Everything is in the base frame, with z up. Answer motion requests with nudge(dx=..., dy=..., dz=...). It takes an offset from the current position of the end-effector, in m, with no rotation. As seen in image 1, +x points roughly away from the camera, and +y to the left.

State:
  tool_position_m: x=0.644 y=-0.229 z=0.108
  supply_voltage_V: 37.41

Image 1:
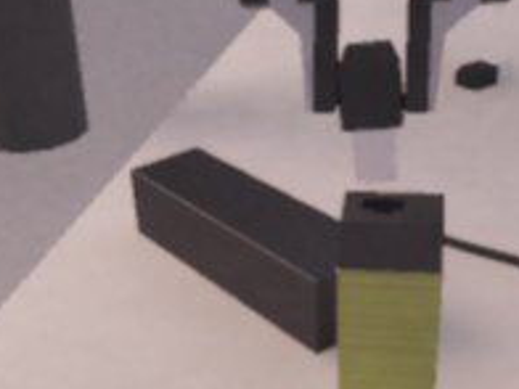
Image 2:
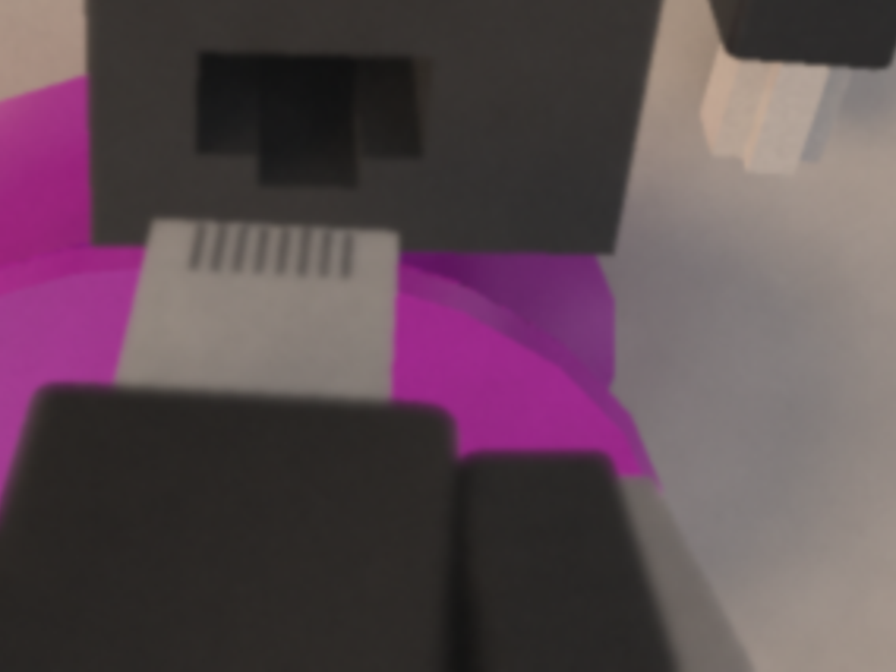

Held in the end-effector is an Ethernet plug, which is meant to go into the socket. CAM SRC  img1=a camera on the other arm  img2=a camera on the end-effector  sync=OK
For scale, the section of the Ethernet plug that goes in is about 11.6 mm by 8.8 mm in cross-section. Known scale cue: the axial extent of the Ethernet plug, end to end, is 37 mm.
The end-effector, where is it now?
x=0.644 y=-0.229 z=0.108
